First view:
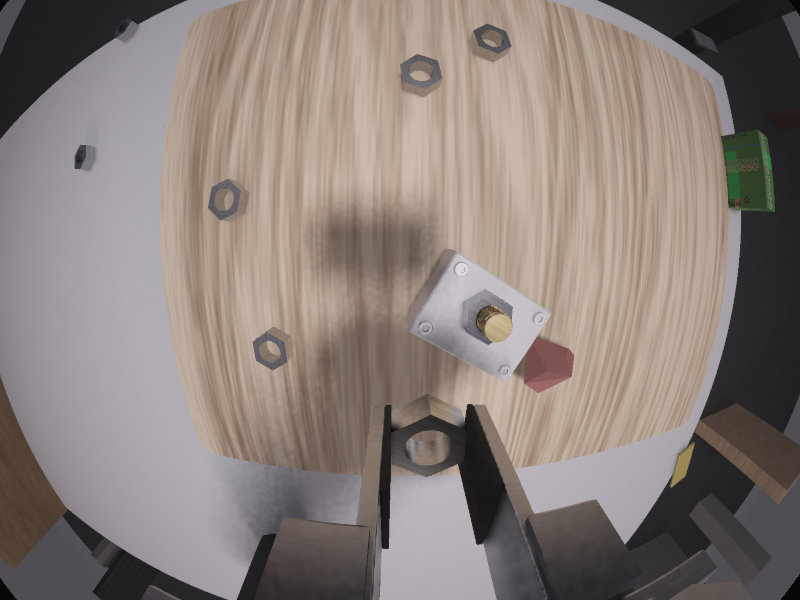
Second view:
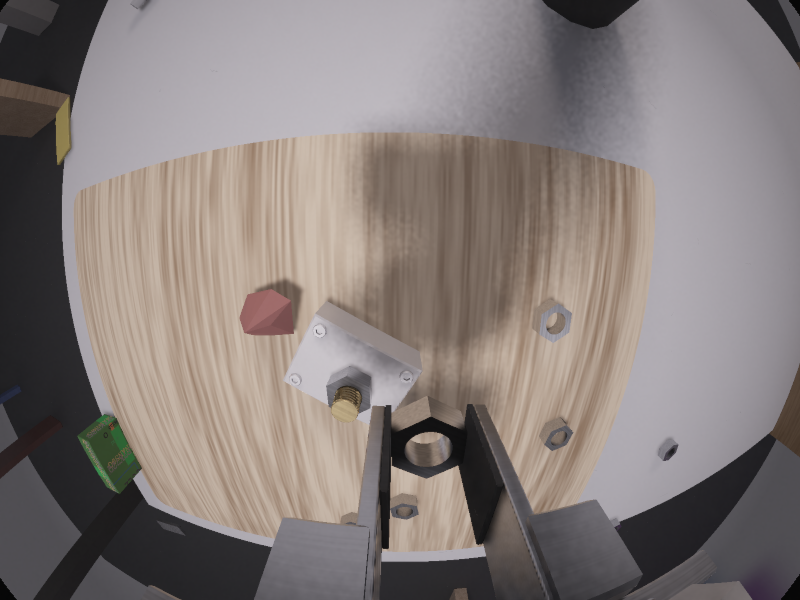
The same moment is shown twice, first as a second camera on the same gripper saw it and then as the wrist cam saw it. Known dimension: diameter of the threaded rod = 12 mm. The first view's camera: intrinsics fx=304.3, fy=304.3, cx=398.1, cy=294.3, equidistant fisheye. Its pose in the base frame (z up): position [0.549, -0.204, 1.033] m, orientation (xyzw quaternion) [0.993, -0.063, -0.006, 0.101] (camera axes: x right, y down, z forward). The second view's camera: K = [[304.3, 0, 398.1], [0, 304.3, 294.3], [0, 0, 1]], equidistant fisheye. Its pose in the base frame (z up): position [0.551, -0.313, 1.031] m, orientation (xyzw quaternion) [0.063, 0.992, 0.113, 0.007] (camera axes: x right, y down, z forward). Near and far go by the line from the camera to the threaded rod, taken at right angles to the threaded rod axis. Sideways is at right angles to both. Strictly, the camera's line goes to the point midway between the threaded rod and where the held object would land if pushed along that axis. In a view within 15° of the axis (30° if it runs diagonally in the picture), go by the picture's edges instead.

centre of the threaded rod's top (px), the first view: (498, 328)
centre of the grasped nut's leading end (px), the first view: (425, 425)
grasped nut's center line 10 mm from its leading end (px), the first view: (428, 448)
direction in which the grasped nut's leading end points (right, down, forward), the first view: [0.00, -0.22, 0.98]
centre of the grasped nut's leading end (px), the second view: (425, 427)
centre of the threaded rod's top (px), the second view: (344, 412)
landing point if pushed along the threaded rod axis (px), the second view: (418, 374)
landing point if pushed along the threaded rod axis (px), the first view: (418, 374)

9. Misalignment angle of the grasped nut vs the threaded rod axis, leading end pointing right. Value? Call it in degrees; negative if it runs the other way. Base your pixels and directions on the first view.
0.4

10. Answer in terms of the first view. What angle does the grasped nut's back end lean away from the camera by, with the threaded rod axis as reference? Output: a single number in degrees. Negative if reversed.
0.8

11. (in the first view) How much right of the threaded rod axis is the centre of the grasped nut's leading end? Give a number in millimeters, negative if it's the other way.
-35.0

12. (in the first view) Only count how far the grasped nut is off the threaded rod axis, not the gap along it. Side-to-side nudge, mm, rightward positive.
35.0 mm

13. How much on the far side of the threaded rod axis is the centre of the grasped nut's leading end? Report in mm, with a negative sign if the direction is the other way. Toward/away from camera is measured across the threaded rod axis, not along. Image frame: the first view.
2.3

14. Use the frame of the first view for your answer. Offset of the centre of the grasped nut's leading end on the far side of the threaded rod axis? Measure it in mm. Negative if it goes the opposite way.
2.3
